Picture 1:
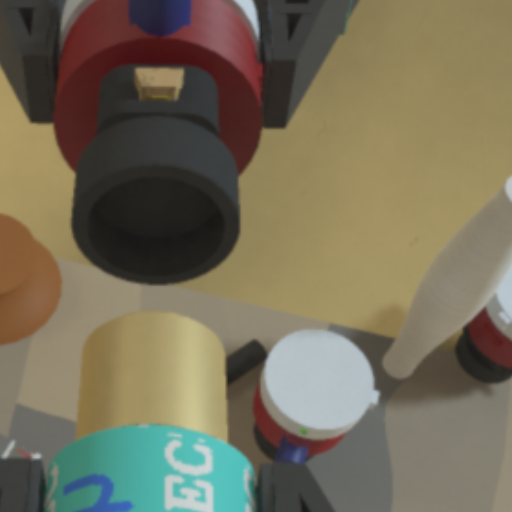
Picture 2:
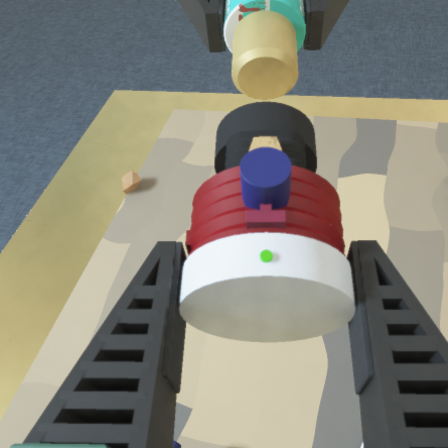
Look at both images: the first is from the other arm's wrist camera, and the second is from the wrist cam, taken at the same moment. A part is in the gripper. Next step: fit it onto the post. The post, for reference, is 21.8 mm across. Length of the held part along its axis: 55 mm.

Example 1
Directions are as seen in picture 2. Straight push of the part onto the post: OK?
Yes. It's lined up and straight, so push it straight on.
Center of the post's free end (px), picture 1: (153, 347)
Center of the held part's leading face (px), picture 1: (155, 230)
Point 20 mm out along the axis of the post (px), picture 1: (155, 252)
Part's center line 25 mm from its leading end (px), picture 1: (157, 133)
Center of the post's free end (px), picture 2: (264, 79)
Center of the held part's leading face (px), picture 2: (265, 137)
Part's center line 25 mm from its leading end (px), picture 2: (265, 207)
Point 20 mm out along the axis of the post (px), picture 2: (265, 124)
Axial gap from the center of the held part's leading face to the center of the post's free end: 25.1 mm
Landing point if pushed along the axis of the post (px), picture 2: (264, 79)
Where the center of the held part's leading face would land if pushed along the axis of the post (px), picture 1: (153, 347)
